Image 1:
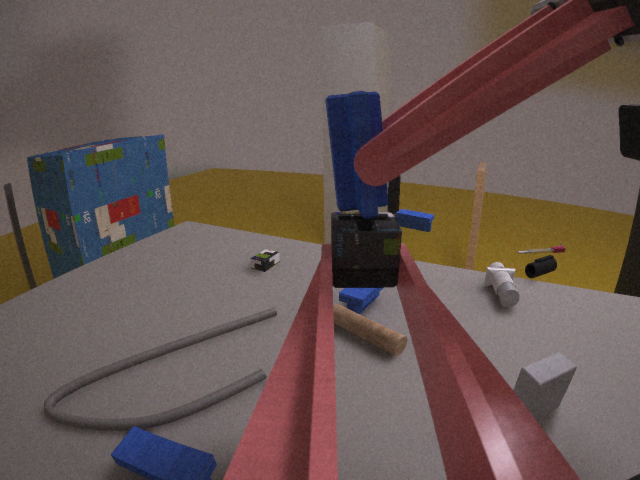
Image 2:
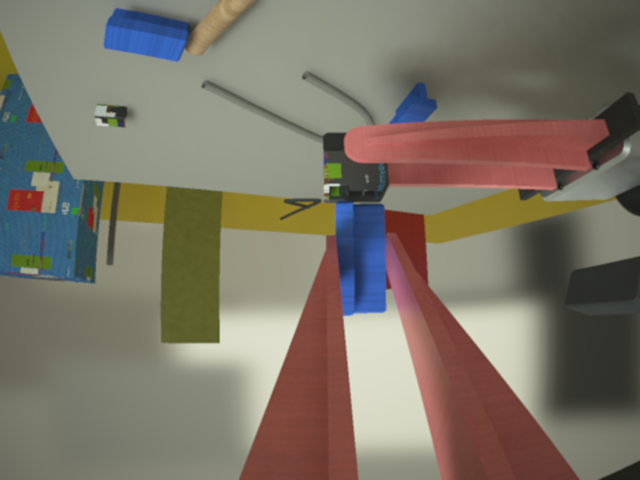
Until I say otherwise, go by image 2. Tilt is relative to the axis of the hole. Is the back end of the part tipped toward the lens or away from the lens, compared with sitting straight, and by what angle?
Away from the lens, 6.2°
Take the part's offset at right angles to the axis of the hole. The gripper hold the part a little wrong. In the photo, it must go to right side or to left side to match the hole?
Left side
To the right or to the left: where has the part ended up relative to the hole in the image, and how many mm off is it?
To the right, 2.2 mm
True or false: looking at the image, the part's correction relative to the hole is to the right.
False
